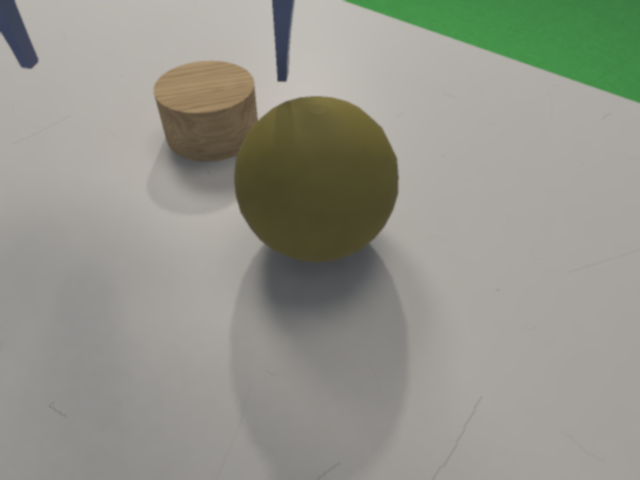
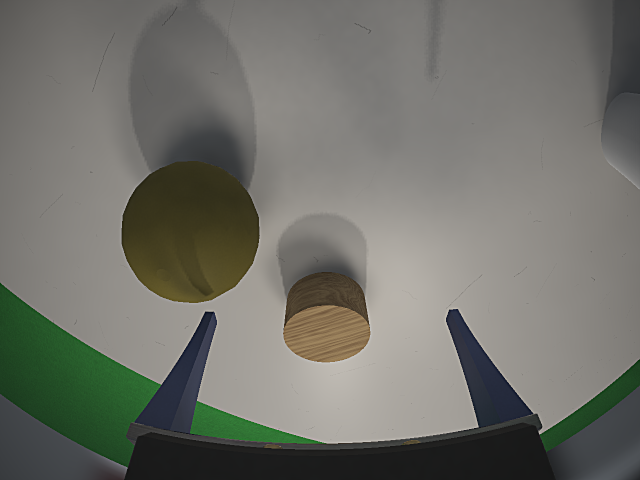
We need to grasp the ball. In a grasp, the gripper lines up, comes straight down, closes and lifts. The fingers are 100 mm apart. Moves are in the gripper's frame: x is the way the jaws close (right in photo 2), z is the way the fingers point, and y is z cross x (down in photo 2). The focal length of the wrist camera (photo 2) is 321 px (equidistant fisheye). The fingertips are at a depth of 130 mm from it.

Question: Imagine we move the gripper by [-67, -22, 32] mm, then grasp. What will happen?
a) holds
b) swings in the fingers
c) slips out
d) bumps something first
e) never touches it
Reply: a

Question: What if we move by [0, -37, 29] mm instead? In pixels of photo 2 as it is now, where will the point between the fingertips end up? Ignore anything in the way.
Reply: [332, 206]

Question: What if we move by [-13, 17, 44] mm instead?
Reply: [306, 282]

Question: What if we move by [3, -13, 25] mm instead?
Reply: [338, 259]

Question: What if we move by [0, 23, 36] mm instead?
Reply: [330, 301]

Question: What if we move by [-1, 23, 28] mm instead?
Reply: [328, 312]

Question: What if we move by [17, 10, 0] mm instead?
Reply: [371, 334]

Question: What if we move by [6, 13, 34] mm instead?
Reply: [342, 288]

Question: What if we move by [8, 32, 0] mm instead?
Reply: [348, 363]
